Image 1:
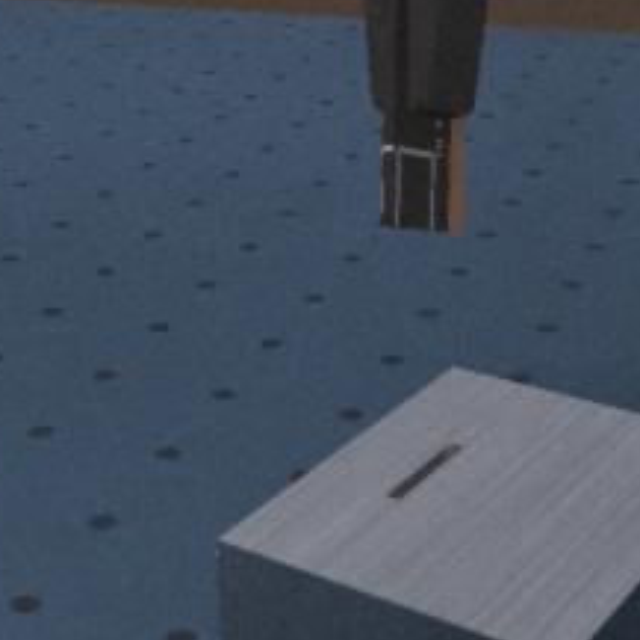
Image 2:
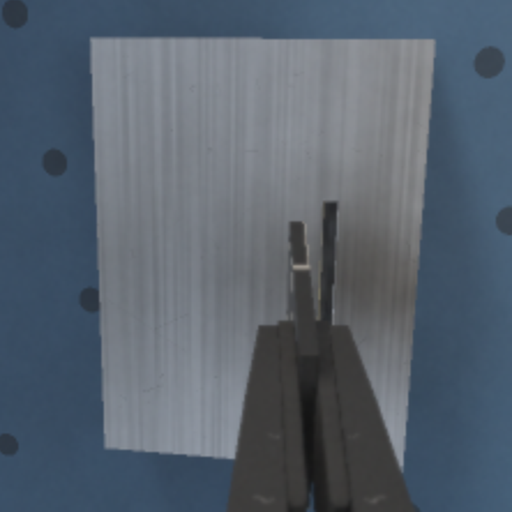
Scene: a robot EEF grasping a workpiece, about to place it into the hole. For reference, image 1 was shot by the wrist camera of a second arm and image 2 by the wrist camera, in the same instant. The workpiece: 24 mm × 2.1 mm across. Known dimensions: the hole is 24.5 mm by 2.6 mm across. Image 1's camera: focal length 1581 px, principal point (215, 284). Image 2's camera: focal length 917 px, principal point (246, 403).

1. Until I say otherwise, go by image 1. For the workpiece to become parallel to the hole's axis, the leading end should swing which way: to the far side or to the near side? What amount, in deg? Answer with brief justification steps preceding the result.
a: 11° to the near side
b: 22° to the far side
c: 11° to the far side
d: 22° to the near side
If it were straight, the workpiece would be seen about 70° from end-on
It's seen about 92° from end-on
Its tail end leans 92 - 70 = 22° to the far side, so its leading end points to the near side
Answer: b
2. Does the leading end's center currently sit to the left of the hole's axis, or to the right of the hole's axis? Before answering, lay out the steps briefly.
Leading end at (422, 230), hole at (426, 469)
Gap along the axis ≈ 47.4 mm
Pushed straight in, it lands at (417, 477)
Its miss has a component of 8.4 px left
Scale that way ≈ 5.54 px/mm
Offset = 8.4 / 5.54 = 1.5 mm
Answer: Left
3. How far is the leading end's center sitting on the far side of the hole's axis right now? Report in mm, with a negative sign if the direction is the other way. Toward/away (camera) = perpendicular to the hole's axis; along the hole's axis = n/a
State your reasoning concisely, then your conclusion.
Leading end at (422, 230), hole at (426, 469)
Gap along the axis ≈ 47.4 mm
Pushed straight in, it lands at (417, 477)
Its miss has a component of 9.1 px to the near side
Scale that way ≈ 2.64 px/mm
Offset = 9.1 / 2.64 = 3.4 mm
Answer: -3.4
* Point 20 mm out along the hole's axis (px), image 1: (428, 369)
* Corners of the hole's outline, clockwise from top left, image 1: (385, 494), (452, 441), (464, 444), (398, 498)
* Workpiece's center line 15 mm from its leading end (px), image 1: (424, 141)
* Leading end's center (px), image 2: (294, 295)
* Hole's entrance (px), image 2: (327, 265)
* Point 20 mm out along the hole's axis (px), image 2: (316, 285)
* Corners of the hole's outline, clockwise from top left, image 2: (324, 201), (337, 202), (331, 327), (318, 326)
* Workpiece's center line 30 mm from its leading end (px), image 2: (304, 427)
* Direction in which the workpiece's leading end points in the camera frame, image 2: [0.00, -0.62, 0.79]
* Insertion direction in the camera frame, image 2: [0.18, -0.31, 0.93]
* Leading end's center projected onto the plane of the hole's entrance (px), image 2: (326, 246)
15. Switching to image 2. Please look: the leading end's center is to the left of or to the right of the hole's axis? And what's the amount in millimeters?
Left, 0.3 mm
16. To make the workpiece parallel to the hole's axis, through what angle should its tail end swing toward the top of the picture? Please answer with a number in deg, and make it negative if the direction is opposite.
20
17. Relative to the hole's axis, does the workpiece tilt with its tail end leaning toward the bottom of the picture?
Yes
